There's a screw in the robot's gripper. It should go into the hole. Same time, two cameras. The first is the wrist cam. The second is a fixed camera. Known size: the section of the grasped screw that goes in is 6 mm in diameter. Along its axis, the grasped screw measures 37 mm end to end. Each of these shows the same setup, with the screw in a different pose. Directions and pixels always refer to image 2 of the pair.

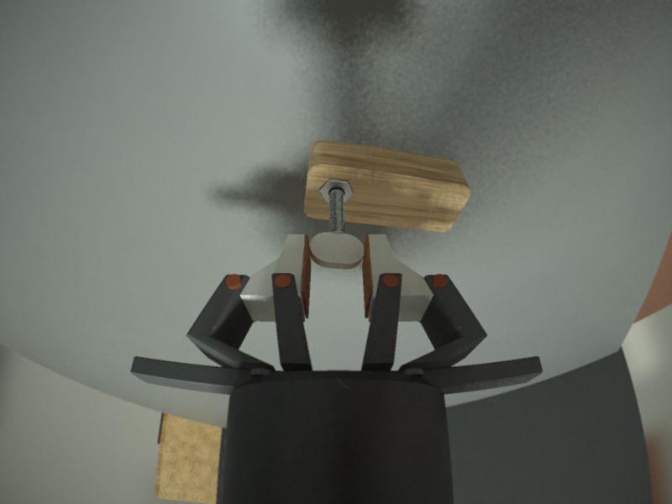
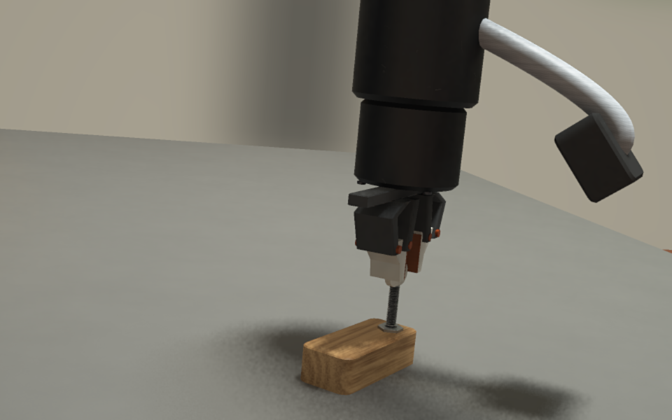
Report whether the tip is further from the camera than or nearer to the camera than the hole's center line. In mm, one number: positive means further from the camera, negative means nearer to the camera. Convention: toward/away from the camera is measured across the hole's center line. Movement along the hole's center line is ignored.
0.0

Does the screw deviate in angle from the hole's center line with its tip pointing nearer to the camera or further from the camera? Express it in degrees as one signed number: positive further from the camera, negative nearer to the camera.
0

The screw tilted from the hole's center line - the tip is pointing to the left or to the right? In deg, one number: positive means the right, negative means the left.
0
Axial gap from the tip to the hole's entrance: 0.8 mm

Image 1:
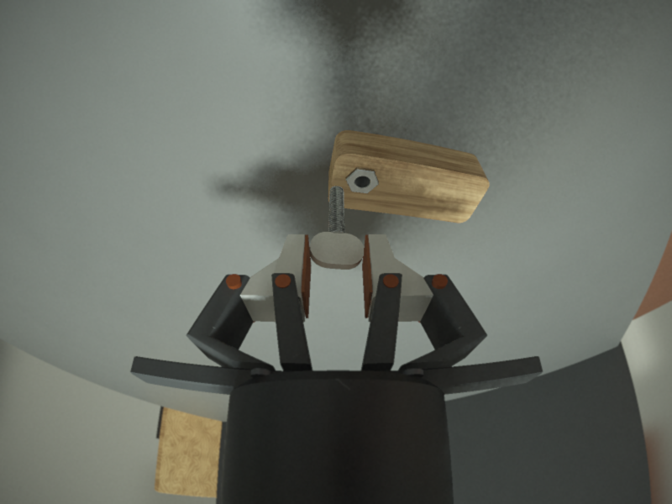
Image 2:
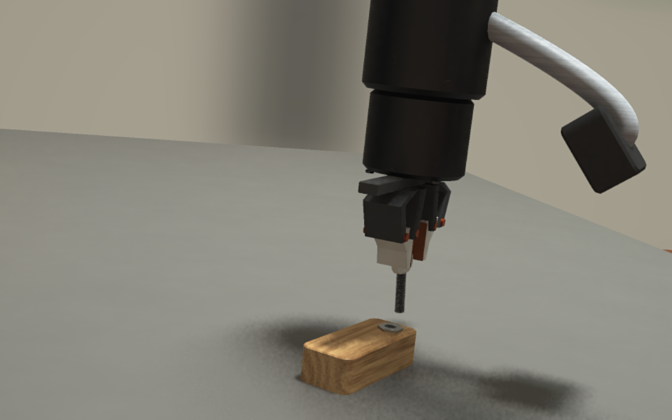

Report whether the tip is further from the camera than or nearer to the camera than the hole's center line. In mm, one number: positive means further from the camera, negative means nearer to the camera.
10.2

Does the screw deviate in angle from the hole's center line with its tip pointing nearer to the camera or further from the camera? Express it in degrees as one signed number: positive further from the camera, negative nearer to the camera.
-1

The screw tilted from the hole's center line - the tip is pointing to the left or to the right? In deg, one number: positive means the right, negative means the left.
3
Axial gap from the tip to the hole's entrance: 5.9 mm

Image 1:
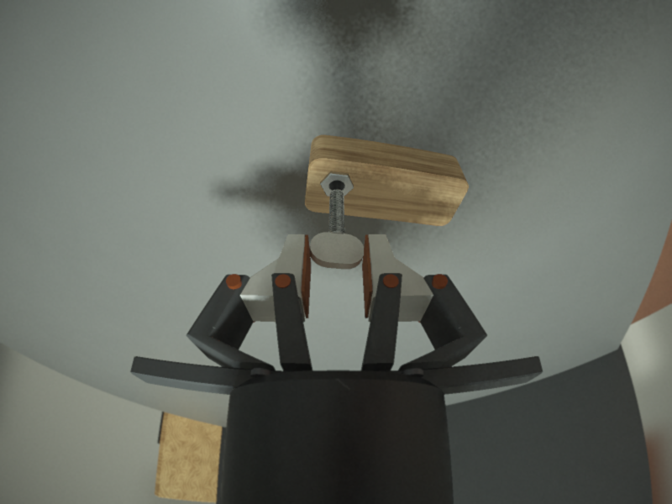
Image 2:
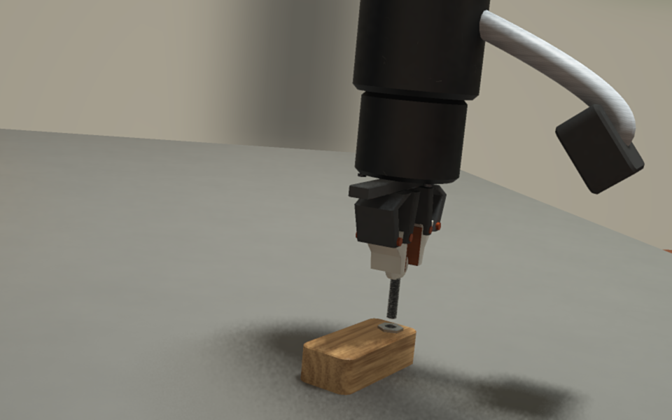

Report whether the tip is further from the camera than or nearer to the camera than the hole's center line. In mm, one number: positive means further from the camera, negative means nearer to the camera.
0.1

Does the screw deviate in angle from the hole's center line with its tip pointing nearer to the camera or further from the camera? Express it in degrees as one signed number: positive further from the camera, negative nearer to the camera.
0

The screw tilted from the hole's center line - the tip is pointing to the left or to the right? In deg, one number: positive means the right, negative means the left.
0
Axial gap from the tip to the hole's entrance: 4.9 mm

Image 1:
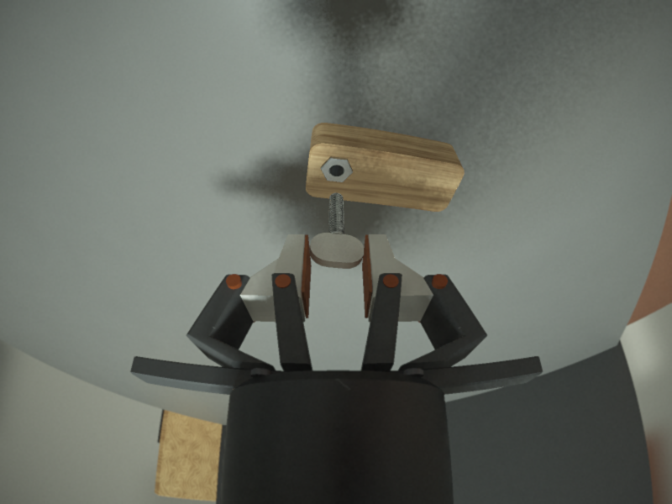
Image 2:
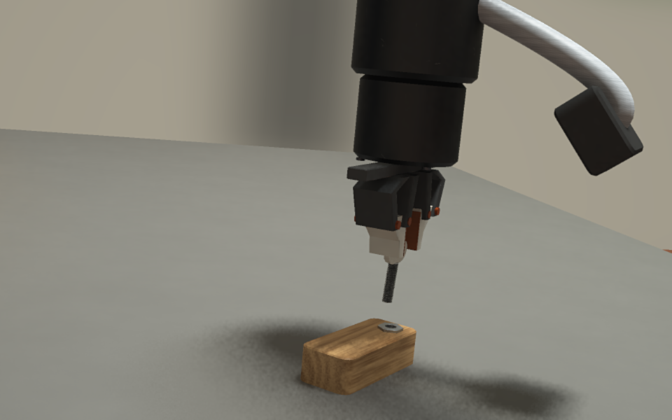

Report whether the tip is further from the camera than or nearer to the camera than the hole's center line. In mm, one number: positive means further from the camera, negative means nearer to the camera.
1.6

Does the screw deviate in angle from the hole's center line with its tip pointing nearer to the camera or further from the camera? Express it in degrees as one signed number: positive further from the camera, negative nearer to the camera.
2

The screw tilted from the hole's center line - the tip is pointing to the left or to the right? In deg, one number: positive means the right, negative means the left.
-3
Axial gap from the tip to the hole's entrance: 13.6 mm

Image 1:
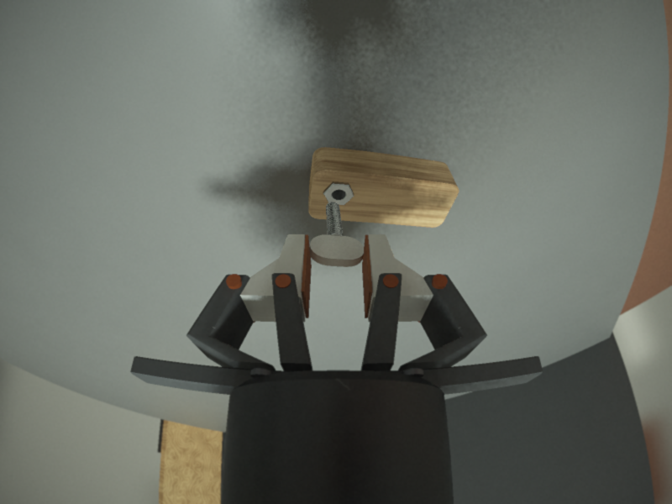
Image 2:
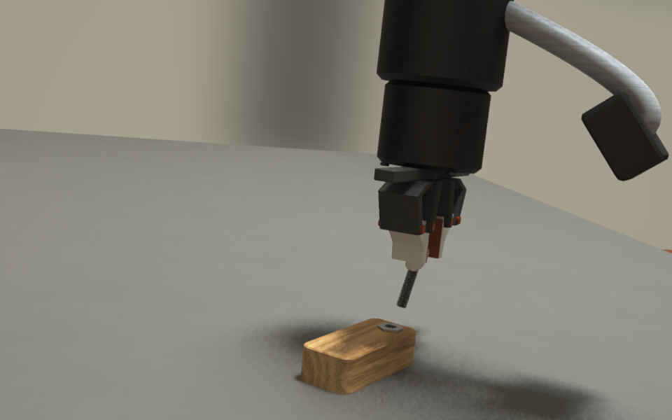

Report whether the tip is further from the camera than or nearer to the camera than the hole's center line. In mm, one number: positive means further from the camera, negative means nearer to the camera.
1.9

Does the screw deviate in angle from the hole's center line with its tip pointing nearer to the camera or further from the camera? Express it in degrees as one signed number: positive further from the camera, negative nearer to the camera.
5

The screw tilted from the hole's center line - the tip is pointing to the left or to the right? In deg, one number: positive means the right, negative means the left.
-12
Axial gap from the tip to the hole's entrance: 11.9 mm

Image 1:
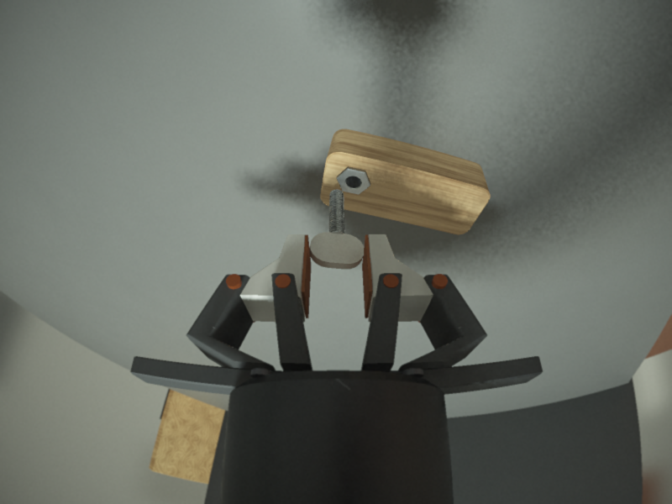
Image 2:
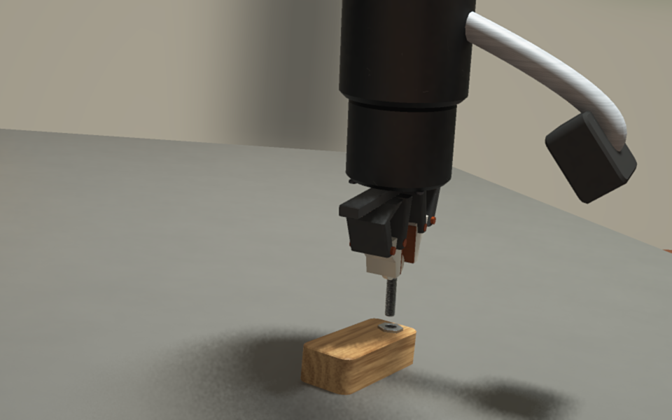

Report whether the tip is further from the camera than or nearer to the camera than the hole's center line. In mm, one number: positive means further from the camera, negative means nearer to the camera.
7.3

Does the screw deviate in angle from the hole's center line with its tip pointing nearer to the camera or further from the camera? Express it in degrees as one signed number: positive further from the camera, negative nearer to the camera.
7

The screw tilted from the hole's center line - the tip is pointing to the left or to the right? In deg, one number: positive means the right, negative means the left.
2
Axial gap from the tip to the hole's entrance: 4.4 mm
